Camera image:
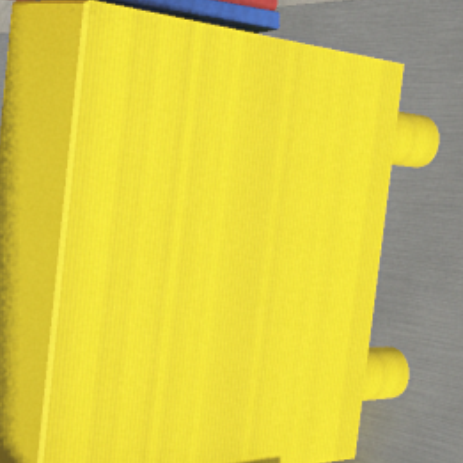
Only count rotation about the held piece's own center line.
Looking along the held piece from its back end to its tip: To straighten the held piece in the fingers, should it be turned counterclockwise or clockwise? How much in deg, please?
8° counterclockwise
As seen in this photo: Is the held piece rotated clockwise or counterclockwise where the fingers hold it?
clockwise
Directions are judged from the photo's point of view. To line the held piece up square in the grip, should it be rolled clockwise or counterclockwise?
counterclockwise
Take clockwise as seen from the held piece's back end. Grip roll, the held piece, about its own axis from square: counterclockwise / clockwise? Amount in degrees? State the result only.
8° clockwise
